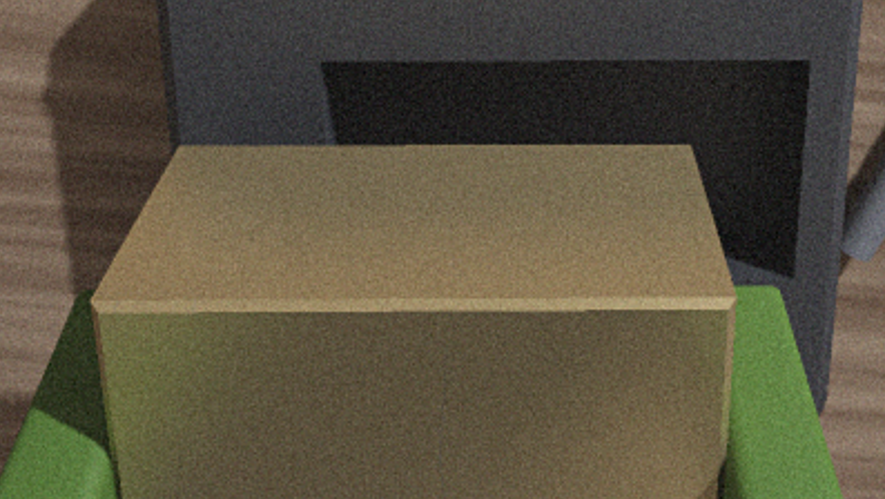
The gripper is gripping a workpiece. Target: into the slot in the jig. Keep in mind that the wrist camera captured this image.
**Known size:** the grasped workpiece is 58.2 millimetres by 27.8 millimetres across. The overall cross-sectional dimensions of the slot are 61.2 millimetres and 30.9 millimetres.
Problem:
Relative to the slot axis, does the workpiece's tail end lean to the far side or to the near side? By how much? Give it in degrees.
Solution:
far side, 1°

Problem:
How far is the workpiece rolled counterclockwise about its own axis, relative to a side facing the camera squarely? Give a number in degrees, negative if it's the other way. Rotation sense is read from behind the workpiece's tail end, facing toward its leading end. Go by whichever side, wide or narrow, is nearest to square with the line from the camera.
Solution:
+7

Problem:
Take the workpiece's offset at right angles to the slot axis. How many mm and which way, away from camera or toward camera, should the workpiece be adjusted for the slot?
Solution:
3.1 mm toward the camera.

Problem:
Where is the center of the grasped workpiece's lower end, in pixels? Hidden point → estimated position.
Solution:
x=438, y=250

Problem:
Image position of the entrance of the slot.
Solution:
x=565, y=174

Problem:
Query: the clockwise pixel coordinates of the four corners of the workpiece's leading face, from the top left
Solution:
x=188, y=149, x=682, y=148, x=673, y=345, x=208, y=347

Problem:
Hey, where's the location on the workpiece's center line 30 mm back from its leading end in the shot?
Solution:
x=423, y=393

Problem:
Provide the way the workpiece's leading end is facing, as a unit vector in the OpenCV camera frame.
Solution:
[-0.02, -0.37, 0.93]

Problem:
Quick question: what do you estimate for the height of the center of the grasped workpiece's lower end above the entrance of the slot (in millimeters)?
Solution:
16.2 mm

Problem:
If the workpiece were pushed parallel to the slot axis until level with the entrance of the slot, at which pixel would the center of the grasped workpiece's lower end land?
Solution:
x=445, y=194

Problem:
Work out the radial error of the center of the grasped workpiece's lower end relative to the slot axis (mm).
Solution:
15.7 mm
